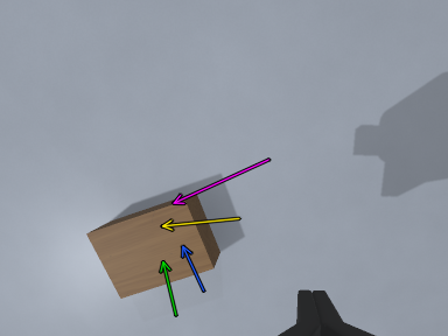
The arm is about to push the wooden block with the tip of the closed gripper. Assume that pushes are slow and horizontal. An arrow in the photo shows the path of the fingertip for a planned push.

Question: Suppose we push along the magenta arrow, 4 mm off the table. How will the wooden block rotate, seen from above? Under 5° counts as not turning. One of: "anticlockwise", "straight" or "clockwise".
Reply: anticlockwise

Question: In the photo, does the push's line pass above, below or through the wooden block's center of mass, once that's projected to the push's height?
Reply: Above it

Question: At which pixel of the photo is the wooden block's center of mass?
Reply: (159, 243)

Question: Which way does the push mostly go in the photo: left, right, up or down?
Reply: left

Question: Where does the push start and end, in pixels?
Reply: From (269, 159) to (174, 203)
